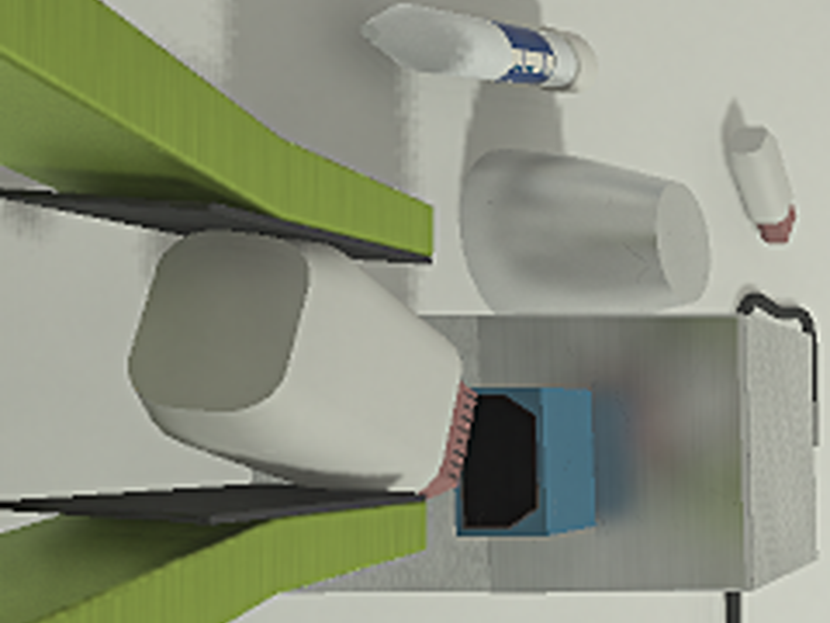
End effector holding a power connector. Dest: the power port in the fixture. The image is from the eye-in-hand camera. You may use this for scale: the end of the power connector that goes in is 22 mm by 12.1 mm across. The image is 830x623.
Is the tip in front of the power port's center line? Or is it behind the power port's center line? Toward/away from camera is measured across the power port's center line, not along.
behind
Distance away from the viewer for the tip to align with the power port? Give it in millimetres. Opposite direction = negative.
-4
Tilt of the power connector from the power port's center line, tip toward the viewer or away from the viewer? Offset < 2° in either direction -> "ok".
away
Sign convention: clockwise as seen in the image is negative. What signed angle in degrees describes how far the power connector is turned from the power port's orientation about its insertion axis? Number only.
-4
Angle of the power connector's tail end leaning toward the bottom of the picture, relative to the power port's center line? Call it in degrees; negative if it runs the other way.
-16
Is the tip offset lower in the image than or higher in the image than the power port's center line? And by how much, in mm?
5 mm higher
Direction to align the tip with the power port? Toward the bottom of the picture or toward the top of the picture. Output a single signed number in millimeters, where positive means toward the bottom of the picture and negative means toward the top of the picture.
5
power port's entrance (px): [498, 462]
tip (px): [424, 436]
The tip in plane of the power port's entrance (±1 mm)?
no
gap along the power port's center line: 11 mm
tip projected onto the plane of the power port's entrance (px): [472, 435]
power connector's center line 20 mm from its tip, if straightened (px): [314, 437]
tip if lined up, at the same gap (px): [452, 464]
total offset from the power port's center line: 6 mm
